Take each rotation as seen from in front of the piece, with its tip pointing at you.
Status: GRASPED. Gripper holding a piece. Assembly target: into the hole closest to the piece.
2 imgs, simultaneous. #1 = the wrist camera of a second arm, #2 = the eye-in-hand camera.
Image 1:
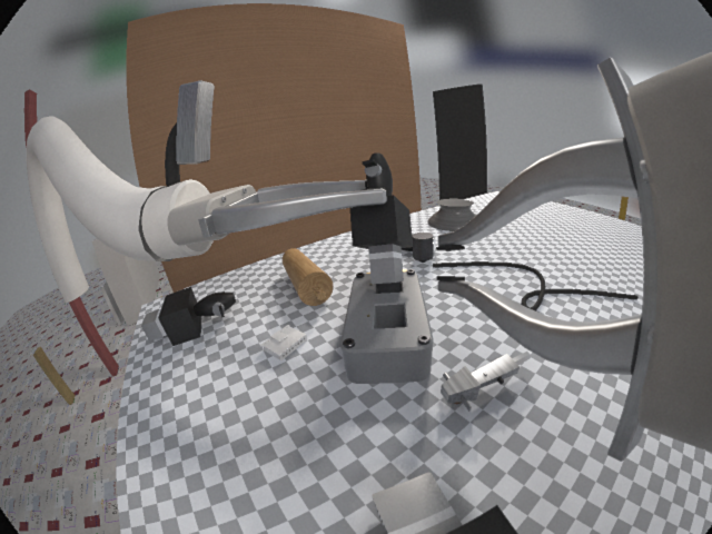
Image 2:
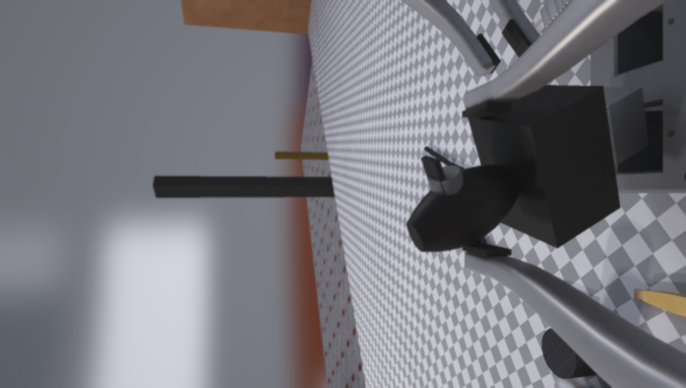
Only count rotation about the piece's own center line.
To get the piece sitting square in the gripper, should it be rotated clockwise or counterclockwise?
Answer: clockwise
